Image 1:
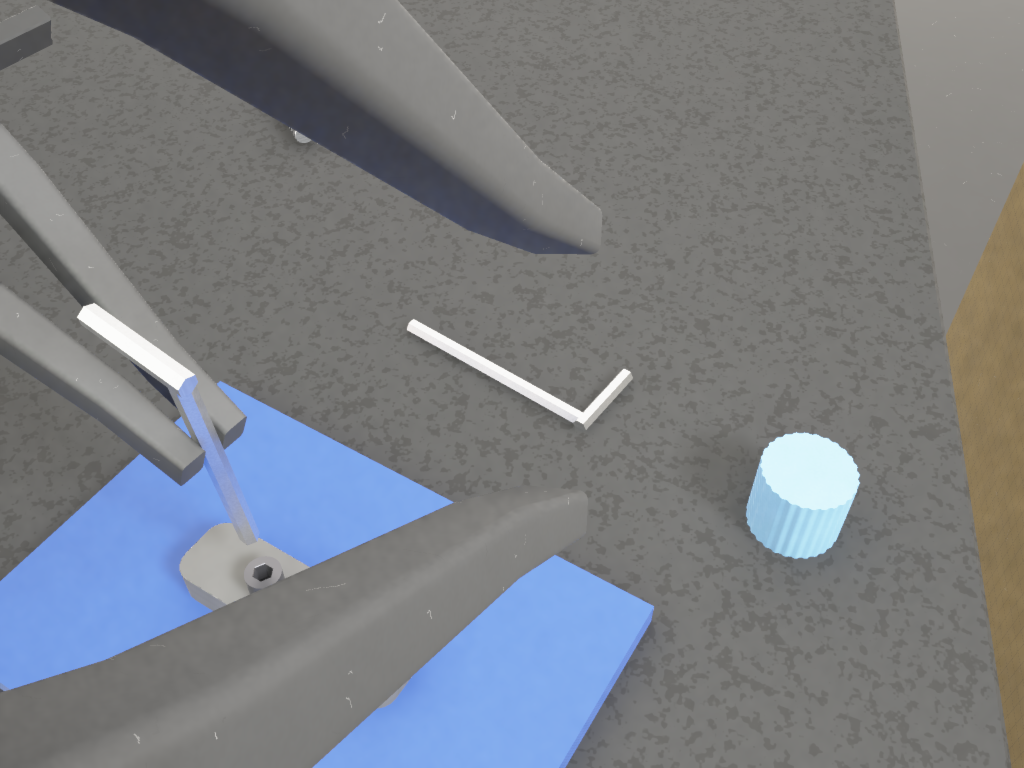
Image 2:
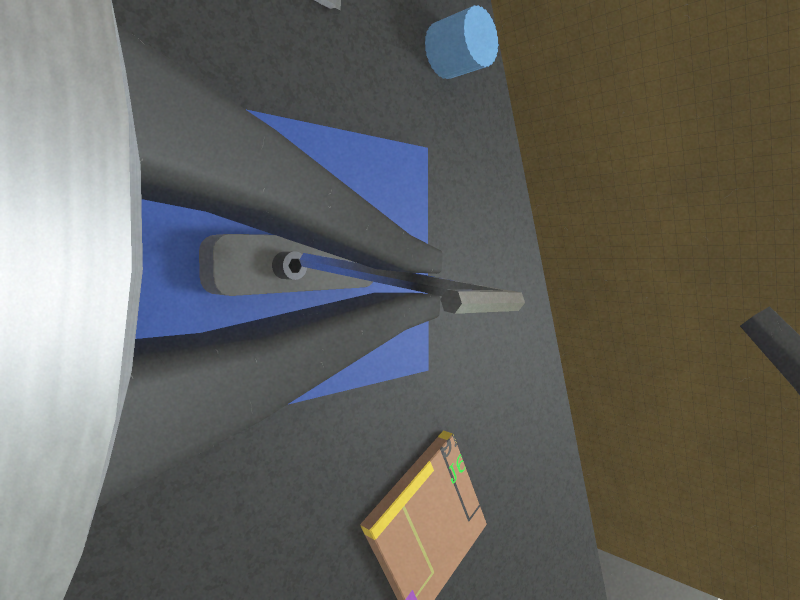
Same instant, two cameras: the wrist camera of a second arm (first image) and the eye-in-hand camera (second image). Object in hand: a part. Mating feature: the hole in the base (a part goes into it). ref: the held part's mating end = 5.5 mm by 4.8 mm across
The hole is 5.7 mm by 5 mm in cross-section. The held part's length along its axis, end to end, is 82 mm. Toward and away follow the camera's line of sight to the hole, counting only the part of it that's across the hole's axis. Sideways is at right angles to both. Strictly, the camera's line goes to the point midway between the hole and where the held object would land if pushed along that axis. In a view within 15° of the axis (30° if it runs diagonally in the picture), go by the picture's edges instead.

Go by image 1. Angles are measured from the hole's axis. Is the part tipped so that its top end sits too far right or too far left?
left

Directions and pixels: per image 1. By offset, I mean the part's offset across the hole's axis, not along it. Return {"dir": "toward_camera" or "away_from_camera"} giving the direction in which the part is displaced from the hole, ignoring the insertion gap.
{"dir": "away_from_camera"}

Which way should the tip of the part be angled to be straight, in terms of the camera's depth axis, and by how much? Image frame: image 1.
Toward the camera, 9°

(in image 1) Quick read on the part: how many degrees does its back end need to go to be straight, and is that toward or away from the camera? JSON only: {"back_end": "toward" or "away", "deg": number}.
{"back_end": "away", "deg": 9}
